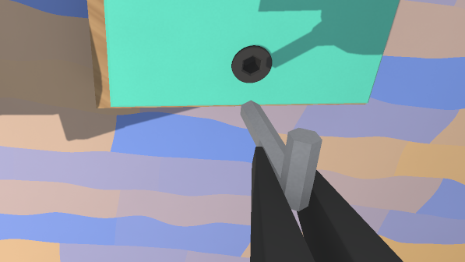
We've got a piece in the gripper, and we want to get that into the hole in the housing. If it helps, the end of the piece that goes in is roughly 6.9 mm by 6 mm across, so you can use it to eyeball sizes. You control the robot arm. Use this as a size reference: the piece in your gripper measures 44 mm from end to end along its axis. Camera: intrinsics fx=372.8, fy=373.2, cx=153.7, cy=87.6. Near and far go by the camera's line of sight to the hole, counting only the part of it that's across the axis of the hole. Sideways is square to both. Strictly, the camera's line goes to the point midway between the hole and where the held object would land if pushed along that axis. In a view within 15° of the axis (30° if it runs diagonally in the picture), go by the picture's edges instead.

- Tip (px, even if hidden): (249, 109)
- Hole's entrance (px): (252, 65)
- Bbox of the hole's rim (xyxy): [243, 57, 261, 74]
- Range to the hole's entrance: 14.3 cm
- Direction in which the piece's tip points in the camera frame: [-0.03, -0.40, 0.92]
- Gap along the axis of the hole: 21 mm
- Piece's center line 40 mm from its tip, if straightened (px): (293, 198)
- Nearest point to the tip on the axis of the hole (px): (269, 93)
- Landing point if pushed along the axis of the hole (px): (235, 79)
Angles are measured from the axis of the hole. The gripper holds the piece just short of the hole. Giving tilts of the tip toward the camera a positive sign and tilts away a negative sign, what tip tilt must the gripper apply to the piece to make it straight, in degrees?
+4°
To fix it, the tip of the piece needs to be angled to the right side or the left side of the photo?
It needs to be angled to the right side.
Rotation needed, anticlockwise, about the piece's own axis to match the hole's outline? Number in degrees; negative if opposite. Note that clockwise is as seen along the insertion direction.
0
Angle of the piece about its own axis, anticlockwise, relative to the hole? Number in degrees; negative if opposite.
0
